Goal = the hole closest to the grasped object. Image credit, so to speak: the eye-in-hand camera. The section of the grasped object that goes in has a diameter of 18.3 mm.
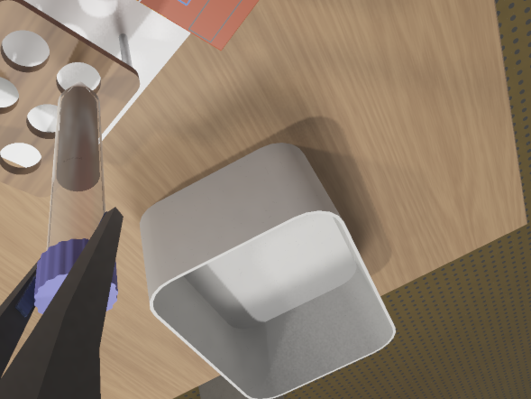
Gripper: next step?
It's lined up and straight, so slide it straight in.
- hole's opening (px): (78, 81)
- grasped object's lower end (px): (79, 85)
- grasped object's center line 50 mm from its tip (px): (78, 149)
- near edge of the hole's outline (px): (79, 62)
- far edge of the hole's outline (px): (78, 100)
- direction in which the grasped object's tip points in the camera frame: [-0.20, -0.57, 0.79]
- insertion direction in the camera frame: [-0.21, -0.57, 0.79]
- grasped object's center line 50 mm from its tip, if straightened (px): (78, 149)
